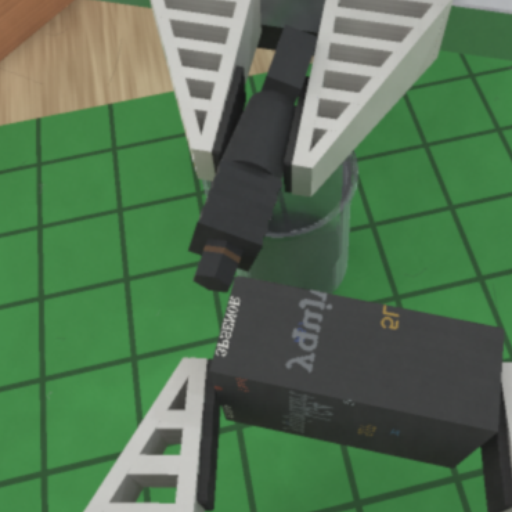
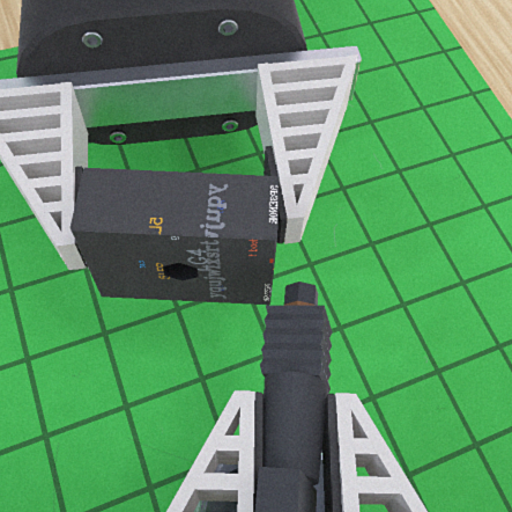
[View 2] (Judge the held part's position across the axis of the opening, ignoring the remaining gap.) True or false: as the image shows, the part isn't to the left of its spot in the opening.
True
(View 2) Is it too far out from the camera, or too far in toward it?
Too far in toward the camera, 2 mm.
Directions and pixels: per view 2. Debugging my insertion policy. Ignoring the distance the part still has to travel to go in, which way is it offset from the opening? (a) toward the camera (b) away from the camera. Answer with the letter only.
a
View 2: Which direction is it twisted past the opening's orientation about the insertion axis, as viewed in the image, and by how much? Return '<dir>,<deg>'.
counterclockwise,14
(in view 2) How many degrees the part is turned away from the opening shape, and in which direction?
14° counterclockwise
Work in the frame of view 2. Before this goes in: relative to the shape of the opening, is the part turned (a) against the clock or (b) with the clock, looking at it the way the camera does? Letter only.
a
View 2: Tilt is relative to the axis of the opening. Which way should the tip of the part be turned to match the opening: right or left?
Left
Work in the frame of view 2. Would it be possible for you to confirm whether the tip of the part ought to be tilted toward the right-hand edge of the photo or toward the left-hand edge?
It ought to be tilted toward the left-hand edge.
